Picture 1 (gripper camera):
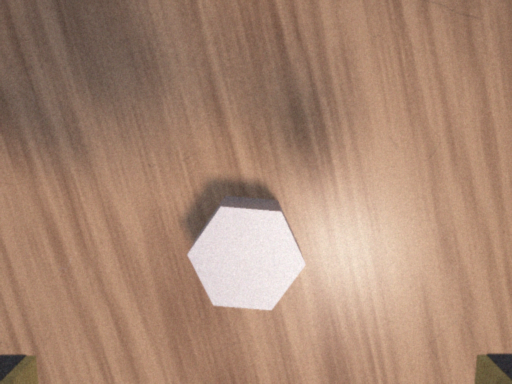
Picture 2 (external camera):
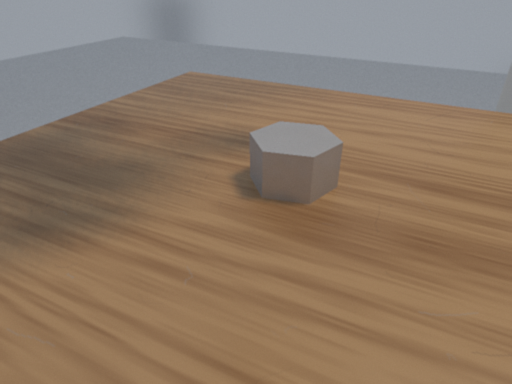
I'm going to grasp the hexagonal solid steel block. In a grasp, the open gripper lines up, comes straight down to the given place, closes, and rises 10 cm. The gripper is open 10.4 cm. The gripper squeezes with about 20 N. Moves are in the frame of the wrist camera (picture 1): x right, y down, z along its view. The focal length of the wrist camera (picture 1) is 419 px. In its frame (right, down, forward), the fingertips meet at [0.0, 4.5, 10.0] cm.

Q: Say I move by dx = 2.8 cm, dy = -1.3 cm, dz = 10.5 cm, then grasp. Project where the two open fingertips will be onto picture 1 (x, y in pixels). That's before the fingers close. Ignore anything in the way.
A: [207, 257] and [419, 257]

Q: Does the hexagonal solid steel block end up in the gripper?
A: No

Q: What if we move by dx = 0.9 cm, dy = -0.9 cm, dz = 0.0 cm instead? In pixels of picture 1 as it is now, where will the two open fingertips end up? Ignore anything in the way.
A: [77, 341] and [511, 340]

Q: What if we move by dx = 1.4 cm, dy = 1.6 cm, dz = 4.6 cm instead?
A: [146, 368] and [444, 367]

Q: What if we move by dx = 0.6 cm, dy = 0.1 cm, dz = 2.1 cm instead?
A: [97, 351] and [455, 350]

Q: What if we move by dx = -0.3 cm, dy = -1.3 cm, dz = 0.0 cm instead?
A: [27, 324] and [461, 323]
